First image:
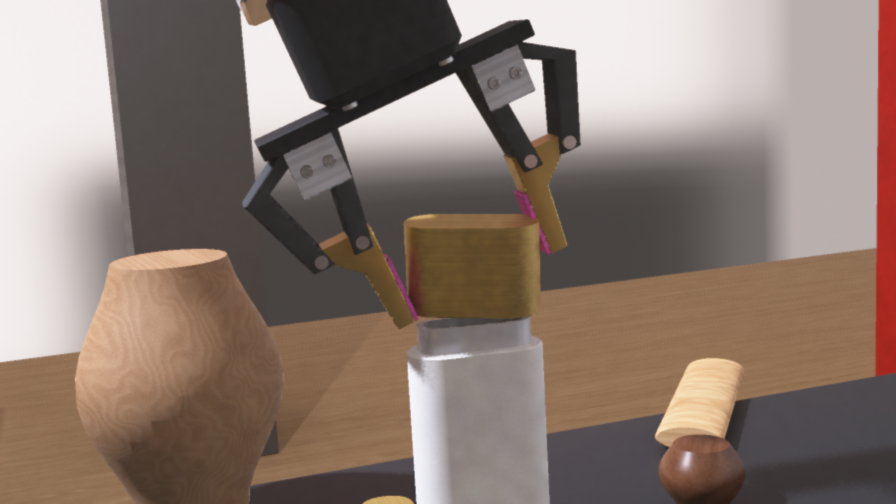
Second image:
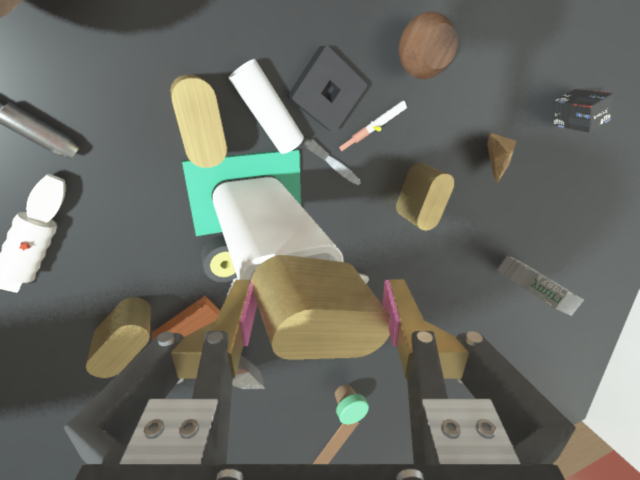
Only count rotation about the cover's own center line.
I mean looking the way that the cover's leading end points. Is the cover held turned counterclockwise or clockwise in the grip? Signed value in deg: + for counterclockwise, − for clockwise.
-22

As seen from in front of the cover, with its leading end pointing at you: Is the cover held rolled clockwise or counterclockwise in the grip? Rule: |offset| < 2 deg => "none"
Counterclockwise

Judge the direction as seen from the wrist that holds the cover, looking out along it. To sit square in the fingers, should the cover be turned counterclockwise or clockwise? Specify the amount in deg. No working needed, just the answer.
Counterclockwise, 22 deg

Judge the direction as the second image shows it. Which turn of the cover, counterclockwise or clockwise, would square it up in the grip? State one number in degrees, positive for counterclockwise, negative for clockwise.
+22
